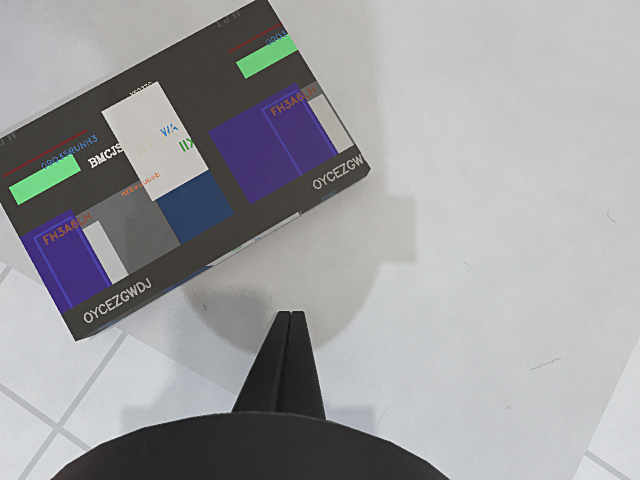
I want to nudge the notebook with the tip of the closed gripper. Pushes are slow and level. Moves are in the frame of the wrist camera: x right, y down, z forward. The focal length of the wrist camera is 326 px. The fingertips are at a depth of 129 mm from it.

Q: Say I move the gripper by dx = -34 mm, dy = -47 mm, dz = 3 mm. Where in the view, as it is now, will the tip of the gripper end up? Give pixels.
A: (208, 202)

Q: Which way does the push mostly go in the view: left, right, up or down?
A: up

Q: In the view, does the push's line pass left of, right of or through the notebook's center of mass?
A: Through it

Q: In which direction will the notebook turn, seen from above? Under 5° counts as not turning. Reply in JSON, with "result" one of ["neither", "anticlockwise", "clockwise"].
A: {"result": "neither"}

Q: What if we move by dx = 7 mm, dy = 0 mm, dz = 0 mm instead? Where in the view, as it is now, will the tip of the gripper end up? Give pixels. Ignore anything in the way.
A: (308, 320)

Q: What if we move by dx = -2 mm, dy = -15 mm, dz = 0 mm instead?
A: (286, 282)
